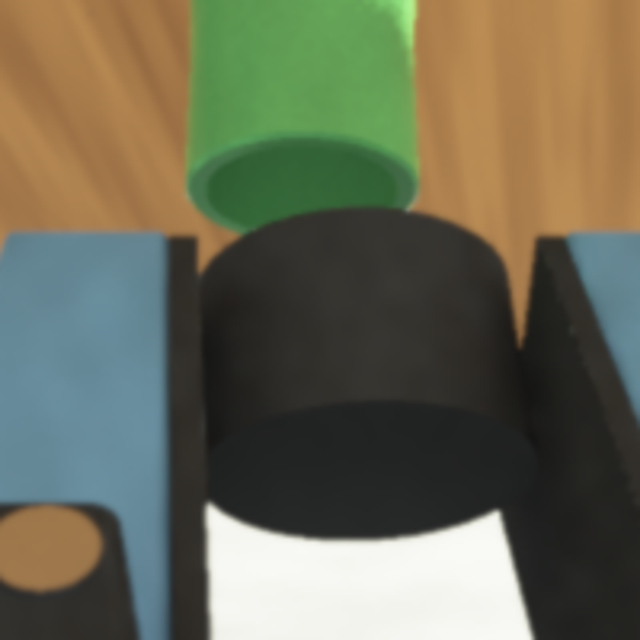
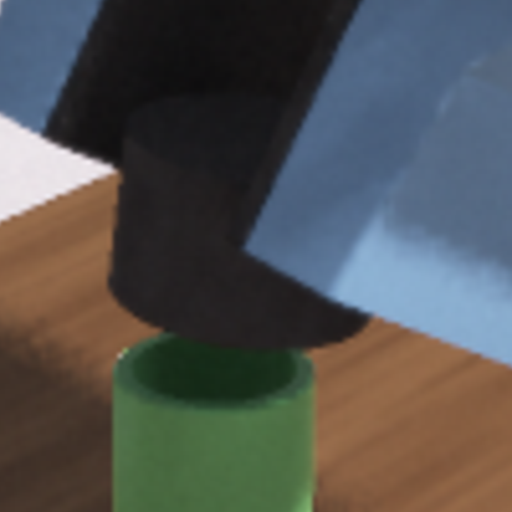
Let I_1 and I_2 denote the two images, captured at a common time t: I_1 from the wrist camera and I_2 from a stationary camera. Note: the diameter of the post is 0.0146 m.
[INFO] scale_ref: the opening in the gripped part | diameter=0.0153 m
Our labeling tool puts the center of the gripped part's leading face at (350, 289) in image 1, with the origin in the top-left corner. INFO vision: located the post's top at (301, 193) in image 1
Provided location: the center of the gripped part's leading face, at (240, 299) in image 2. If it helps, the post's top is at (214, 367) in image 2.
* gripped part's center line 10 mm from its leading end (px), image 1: (363, 444)
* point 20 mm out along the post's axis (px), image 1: (301, 512)
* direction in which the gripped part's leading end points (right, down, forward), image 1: [0.00, -0.78, 0.62]
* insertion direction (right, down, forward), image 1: [0.05, -0.84, 0.54]
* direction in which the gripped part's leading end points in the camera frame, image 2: [-0.13, 0.91, 0.40]
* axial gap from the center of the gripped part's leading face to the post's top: 6.4 mm
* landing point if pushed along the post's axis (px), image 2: (239, 381)
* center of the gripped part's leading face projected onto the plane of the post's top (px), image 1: (348, 196)
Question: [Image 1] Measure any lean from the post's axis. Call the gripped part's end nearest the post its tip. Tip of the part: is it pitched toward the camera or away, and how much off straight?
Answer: Away, 6°
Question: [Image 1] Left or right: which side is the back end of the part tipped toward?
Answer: Right
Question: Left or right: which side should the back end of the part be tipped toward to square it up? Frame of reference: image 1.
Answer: Left
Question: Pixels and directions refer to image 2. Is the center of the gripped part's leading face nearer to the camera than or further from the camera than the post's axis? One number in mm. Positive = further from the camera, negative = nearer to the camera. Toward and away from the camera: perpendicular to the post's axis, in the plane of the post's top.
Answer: -2.3
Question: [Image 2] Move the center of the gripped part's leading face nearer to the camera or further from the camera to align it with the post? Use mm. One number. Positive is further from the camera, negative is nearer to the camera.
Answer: 2.3
